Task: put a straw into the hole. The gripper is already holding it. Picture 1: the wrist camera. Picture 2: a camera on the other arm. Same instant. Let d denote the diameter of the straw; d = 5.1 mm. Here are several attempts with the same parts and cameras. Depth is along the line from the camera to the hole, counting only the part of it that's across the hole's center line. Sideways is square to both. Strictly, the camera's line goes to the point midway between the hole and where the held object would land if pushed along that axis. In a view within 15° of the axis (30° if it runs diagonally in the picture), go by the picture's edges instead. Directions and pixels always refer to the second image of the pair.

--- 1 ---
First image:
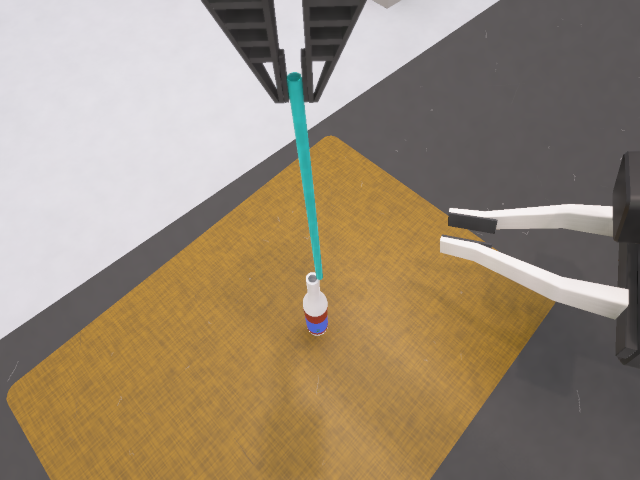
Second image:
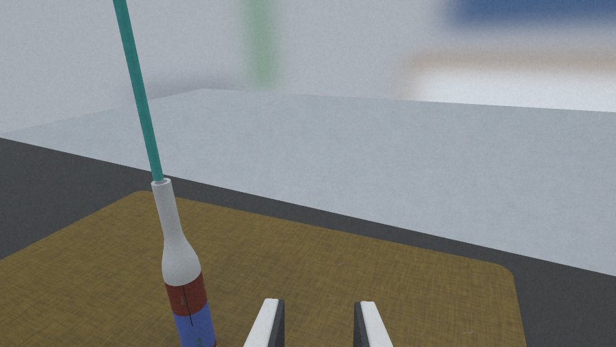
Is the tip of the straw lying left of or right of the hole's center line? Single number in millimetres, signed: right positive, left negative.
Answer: -0.8
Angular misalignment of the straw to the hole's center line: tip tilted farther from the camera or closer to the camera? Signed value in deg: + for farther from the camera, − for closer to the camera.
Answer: -1
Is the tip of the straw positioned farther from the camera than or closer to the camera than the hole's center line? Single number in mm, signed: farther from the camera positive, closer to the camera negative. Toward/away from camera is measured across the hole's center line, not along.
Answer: -5.4
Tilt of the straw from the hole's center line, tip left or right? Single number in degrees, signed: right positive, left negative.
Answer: -1
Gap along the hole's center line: 3.8 mm

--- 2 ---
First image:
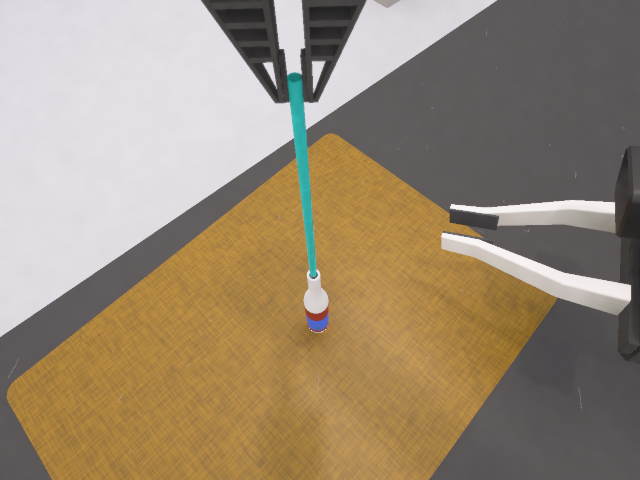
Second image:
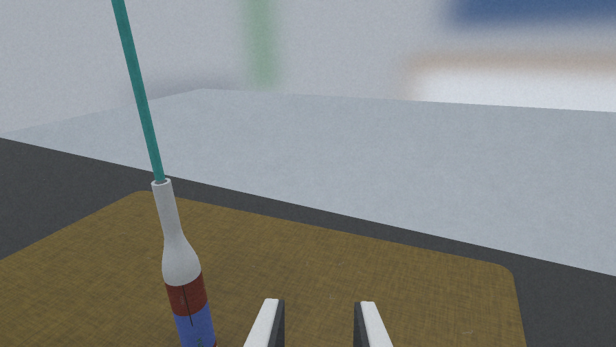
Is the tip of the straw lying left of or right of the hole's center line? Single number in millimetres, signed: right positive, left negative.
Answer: 0.0
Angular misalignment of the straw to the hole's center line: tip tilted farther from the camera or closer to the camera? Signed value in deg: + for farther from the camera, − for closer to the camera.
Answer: 0
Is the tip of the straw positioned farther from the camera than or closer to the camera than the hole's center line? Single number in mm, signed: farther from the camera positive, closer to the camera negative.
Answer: 0.0
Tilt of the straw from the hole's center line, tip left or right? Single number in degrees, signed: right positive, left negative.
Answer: 0
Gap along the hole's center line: 1.6 mm
